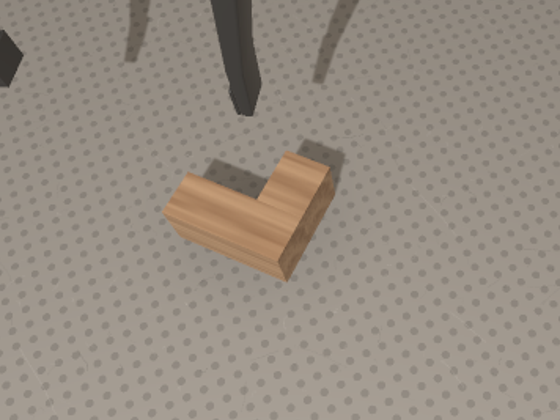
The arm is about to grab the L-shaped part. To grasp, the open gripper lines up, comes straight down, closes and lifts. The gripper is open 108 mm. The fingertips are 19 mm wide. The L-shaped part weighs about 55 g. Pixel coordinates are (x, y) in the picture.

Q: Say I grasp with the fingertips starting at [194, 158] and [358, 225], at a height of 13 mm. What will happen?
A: It's held firmly, and lifts cleanly.
